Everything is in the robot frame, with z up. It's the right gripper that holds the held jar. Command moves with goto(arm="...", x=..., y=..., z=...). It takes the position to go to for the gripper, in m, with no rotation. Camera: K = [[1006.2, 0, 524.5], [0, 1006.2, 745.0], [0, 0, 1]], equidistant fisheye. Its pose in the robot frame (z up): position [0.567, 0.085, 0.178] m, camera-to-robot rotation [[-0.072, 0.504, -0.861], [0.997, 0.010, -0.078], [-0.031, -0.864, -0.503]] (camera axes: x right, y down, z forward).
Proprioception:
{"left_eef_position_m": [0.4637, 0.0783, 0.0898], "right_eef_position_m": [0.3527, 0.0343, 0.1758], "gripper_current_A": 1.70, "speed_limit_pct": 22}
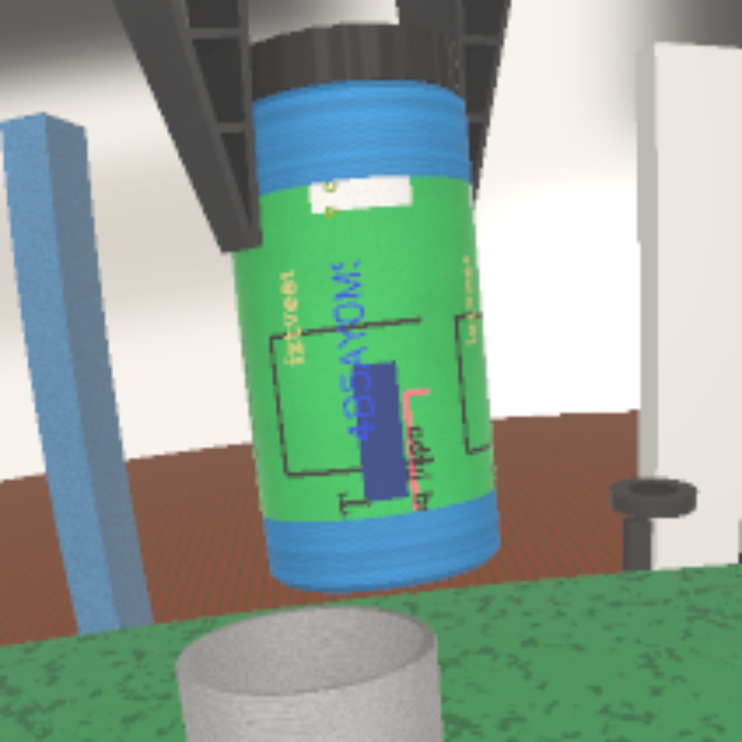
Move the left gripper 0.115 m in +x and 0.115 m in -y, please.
goto(arm="left", x=0.5787, y=-0.0367, z=0.0898)
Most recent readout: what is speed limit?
22%
